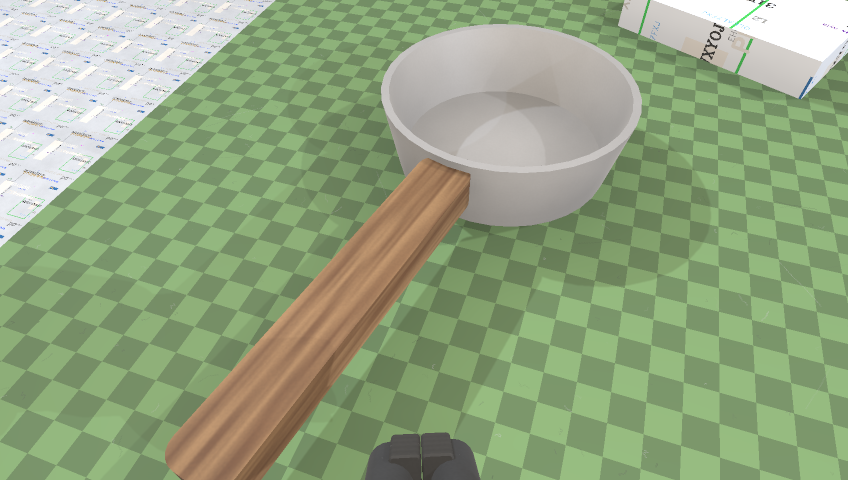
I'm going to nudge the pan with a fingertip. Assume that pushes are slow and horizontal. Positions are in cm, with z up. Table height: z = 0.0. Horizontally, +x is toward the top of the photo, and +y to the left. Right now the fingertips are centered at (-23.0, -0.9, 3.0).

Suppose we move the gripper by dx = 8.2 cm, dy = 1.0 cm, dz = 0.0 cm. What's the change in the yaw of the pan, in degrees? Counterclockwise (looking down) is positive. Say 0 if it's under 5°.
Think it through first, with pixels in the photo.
The push goes from (421, 462) to (394, 232).
In the photo, it goes mostly up.
The center of mass is at (490, 146). Projected to the push's height, it's at (493, 117).
The push's line passes left of the center of mass.
Pushing up, left of the center of mass, turns it clockwise.
Answer: -14
